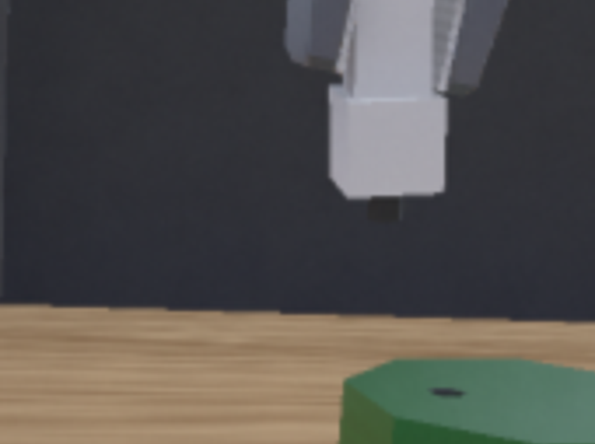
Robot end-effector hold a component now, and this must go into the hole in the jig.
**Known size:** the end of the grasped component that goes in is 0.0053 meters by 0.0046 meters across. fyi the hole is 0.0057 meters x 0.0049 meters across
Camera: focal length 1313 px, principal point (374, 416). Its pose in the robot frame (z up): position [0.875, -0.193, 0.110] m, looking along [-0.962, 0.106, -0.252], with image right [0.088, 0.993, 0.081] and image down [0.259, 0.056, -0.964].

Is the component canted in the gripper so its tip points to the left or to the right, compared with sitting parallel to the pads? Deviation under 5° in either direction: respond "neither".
right

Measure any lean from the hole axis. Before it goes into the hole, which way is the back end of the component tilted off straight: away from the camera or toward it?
The back end is tilted 10° toward the camera.

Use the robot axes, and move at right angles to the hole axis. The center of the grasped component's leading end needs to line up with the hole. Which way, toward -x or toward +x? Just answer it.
-x

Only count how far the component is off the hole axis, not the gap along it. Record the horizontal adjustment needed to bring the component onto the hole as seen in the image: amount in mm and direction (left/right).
11.3 mm right

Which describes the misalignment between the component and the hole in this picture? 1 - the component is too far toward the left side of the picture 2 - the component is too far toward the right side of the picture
1

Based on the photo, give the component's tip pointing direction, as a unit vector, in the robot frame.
[-0.17, 0.08, -0.98]

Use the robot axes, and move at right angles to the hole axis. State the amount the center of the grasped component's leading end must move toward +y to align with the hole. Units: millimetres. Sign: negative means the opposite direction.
+12.0

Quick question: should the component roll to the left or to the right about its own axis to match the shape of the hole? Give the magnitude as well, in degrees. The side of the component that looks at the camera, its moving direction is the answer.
Can't tell exactly from this view: probably between 40° left and 3° right. I'd look again from closer, or from another side.

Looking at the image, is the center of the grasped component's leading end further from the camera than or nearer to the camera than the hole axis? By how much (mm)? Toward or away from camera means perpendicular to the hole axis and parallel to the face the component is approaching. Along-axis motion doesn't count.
Unclear from this view: probably between 11.0 mm nearer and 1.0 mm nearer. A closer look or another angle would help.

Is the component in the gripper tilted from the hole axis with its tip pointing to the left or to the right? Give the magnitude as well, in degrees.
right, 3°

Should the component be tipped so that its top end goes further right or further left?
right

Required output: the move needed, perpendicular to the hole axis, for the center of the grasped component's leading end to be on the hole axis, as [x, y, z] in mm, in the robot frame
[-4.1, 12.0, 0.0]
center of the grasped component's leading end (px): (385, 218)
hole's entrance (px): (447, 392)
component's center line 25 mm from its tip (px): (387, 37)
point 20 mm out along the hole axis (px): (460, 260)
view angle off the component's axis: 74°
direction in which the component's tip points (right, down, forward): [-0.01, 0.91, 0.42]
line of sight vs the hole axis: 77°
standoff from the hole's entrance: 25.7 mm
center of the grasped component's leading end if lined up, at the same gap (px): (464, 221)
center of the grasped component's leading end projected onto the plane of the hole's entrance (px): (370, 394)
